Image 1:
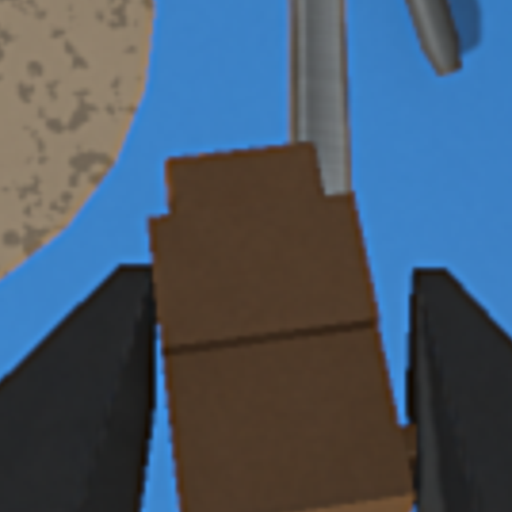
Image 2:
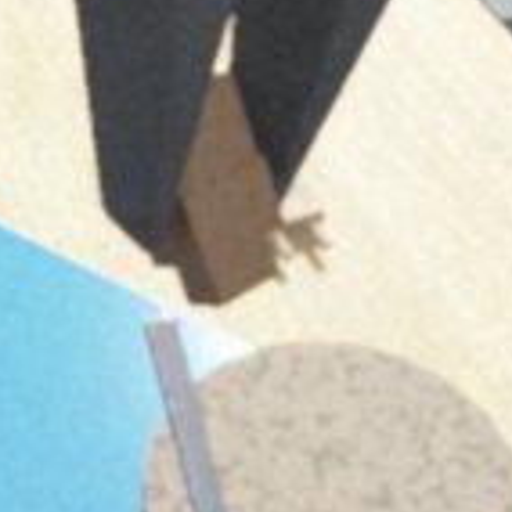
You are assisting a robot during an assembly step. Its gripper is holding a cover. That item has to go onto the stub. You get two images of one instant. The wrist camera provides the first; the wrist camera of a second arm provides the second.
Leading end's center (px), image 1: [240, 181]
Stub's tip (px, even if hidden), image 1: [322, 233]
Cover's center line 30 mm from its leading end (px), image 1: [288, 485]
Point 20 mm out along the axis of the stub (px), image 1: [326, 421]
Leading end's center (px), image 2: [233, 290]
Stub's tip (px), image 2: [158, 316]
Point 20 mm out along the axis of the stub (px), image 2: [129, 207]
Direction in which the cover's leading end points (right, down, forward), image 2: [0.36, 0.88, 0.31]
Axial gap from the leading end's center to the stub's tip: 2.3 mm
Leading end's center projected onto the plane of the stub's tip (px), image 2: [236, 303]
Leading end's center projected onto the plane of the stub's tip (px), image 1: [240, 160]
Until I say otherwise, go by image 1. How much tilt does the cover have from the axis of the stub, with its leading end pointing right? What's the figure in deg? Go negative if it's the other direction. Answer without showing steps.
-8
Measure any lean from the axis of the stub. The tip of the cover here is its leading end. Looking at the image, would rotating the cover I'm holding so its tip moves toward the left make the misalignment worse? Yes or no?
Yes
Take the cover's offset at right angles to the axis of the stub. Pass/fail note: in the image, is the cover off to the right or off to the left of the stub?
Off to the left
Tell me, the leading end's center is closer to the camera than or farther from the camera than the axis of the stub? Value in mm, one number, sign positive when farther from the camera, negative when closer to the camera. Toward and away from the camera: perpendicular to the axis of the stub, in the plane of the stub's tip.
-13.1
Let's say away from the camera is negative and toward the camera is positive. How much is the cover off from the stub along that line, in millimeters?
+13.1 mm
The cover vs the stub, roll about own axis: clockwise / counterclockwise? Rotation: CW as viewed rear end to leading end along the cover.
Counterclockwise
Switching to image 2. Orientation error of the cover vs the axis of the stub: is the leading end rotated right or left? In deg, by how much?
Right, 5 degrees
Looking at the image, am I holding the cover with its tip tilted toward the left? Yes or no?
No
